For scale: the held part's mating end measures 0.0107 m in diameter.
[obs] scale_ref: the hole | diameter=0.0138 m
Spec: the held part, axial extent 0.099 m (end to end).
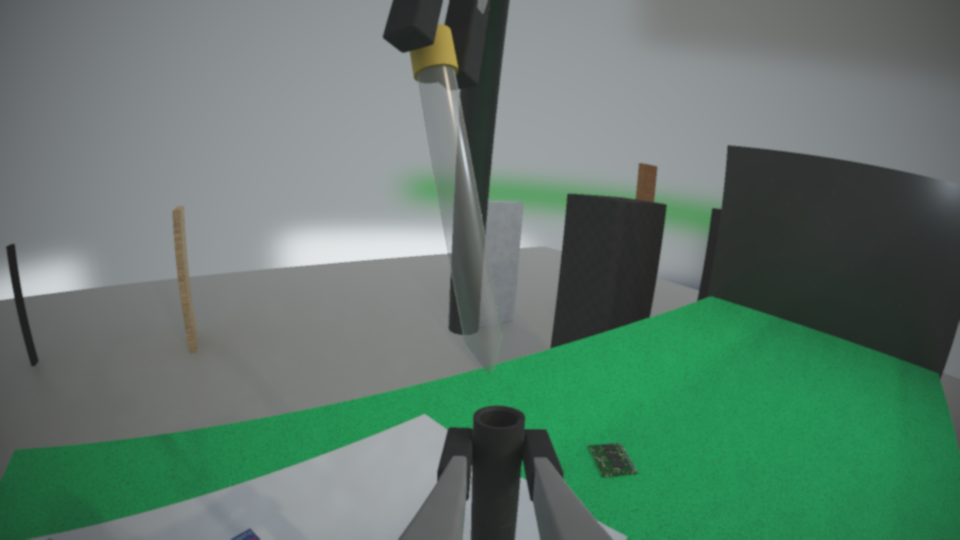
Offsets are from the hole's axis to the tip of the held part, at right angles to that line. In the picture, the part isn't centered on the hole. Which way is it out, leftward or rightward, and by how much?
Leftward, 3.5 mm
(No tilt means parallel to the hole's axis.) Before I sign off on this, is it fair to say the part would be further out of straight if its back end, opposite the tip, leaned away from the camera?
Yes
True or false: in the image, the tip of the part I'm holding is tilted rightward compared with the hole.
True
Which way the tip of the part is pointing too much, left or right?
It points too much to the right.
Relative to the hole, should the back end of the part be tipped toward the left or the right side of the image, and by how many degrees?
Toward the right side, 12 degrees
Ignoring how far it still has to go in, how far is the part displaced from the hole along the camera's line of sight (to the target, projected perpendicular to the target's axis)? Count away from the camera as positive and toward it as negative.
-23.3 mm
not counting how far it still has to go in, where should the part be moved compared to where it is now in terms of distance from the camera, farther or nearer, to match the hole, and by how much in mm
farther, 23.3 mm
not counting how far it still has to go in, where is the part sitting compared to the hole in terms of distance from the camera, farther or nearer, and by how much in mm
nearer, 23.3 mm
